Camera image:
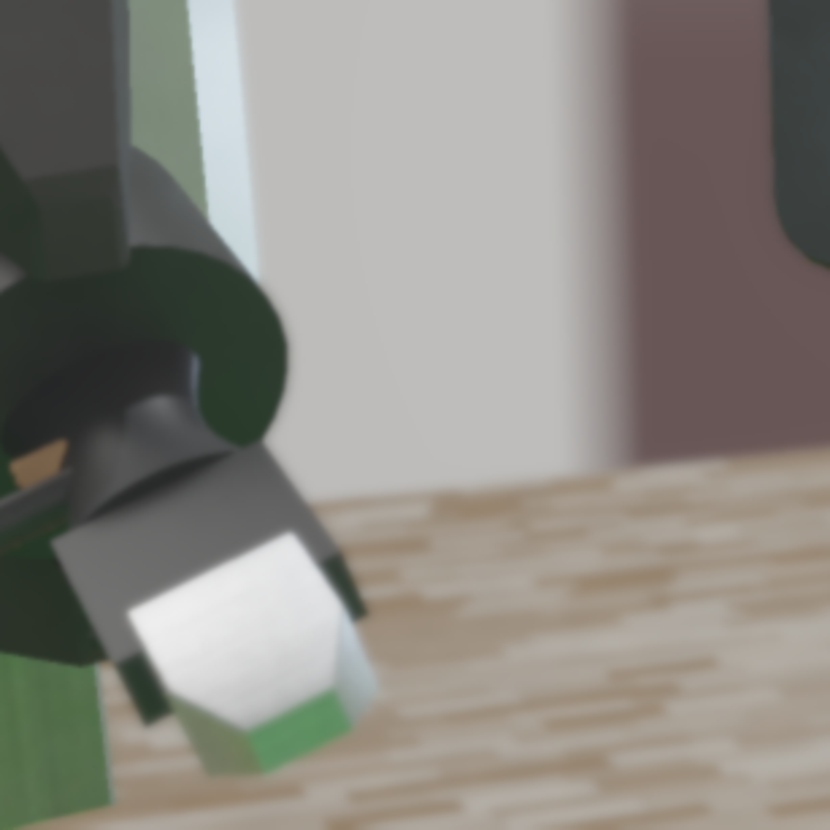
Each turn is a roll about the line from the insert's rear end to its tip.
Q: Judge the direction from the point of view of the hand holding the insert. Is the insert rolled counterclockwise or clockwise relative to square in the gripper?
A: clockwise
